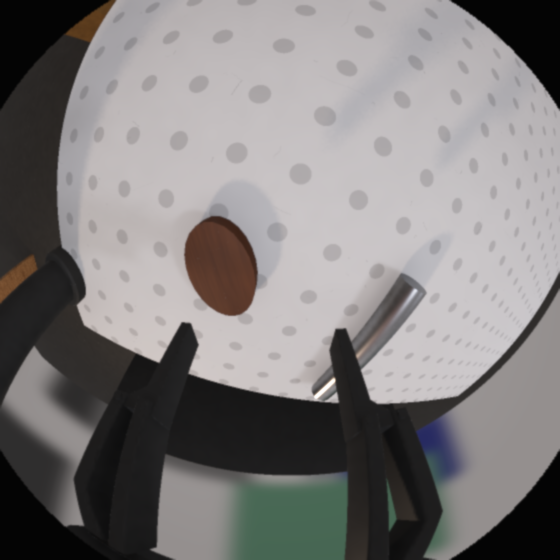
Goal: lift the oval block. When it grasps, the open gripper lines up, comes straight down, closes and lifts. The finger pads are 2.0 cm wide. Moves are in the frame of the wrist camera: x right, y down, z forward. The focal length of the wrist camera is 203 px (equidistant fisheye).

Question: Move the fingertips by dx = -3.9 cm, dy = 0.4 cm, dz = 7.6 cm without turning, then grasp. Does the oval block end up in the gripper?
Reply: No
